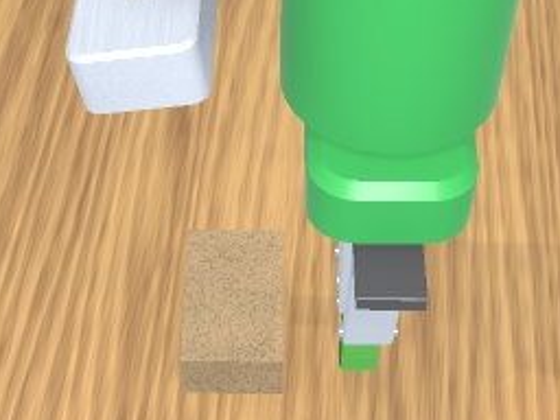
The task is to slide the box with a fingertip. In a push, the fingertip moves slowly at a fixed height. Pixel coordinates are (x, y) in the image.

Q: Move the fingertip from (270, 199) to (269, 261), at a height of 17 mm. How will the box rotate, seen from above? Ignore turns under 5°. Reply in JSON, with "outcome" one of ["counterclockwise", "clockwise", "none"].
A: {"outcome": "clockwise"}
